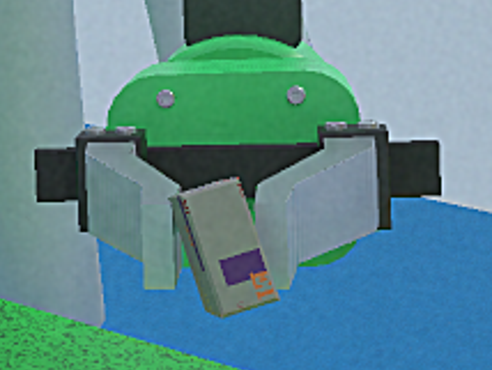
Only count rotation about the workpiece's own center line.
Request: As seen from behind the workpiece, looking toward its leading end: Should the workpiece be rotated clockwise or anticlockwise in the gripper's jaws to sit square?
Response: anticlockwise
